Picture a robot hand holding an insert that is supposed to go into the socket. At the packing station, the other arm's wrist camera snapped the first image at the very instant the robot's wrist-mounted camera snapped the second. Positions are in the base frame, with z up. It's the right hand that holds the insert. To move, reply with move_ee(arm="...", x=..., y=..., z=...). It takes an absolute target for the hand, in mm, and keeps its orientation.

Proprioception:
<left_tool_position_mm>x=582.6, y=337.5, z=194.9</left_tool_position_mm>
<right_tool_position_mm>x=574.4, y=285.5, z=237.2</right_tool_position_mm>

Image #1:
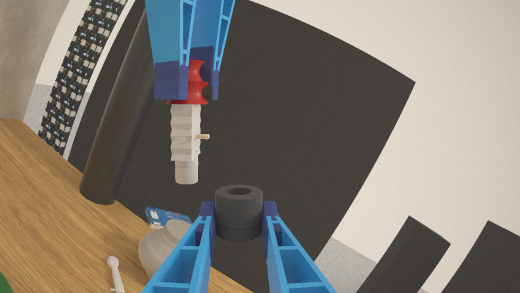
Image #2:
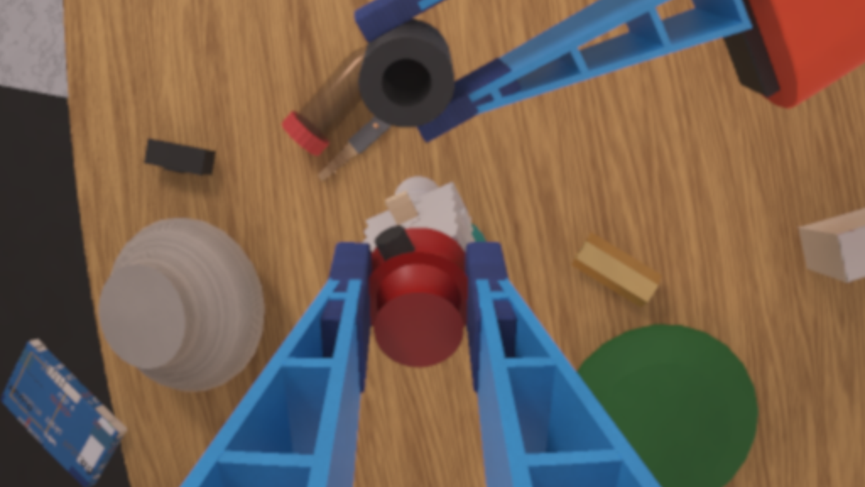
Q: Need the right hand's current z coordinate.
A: 237.2
